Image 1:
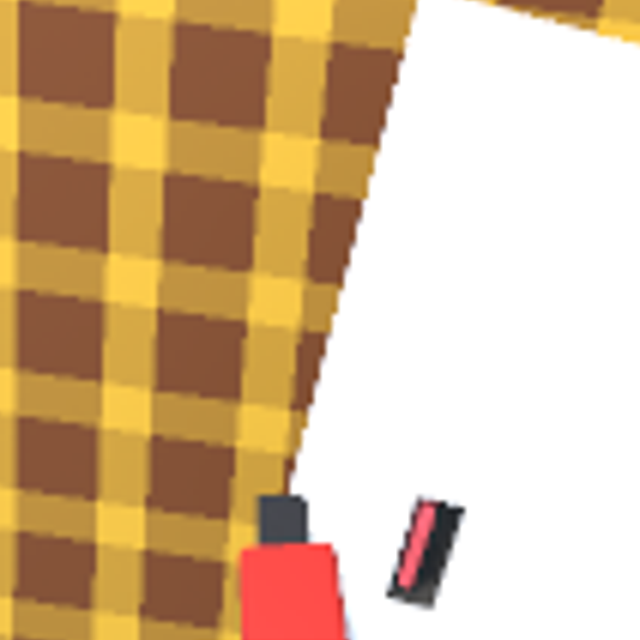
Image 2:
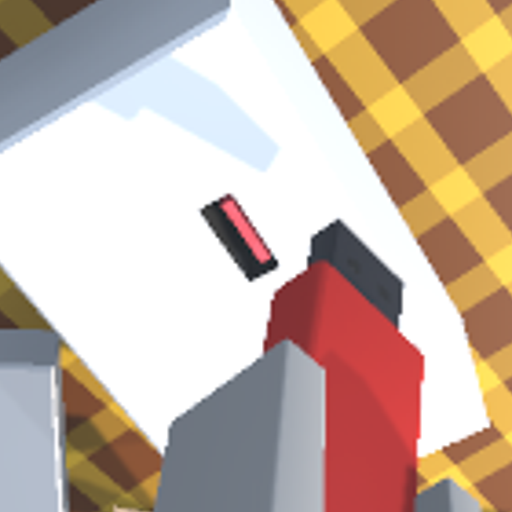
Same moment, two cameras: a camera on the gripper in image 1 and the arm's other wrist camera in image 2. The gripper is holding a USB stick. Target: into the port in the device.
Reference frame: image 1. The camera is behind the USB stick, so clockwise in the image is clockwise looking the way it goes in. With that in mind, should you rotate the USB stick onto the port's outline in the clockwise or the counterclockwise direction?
Rotate it in the clockwise direction.

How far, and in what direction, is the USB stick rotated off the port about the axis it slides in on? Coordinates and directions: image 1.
13 degrees counterclockwise

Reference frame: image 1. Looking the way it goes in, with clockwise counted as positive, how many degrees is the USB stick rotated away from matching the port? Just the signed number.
-13

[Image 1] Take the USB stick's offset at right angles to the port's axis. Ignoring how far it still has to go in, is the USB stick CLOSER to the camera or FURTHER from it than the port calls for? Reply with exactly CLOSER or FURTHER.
CLOSER

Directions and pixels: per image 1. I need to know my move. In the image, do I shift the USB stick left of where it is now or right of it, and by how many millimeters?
Right of it, 13 mm

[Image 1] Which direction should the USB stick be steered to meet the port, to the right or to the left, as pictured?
It should be steered to the right.

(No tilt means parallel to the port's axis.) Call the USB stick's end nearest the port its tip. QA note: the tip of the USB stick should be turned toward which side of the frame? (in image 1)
Right

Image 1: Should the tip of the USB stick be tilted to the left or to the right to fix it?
The tip should be tilted to the right.

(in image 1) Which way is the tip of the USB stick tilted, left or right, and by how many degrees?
Left, 11 degrees
